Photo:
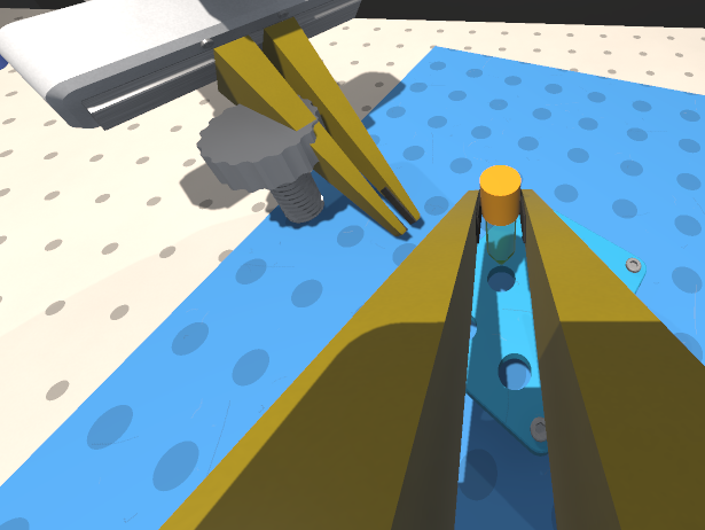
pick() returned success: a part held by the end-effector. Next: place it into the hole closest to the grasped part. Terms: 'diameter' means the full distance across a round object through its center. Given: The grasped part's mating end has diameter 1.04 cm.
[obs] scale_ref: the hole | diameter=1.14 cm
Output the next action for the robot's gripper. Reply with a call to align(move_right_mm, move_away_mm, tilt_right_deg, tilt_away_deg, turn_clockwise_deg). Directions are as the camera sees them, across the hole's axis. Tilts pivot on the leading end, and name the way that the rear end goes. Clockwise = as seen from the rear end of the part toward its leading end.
align(0.0, 0.1, 0, 0, 0)
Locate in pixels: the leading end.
(501, 261)
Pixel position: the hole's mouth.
(501, 278)
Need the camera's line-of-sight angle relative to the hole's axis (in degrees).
29
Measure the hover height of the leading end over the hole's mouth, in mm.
12.9
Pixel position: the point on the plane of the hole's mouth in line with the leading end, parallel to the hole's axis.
(501, 278)
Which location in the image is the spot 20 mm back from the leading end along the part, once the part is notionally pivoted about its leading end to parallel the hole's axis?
(500, 230)
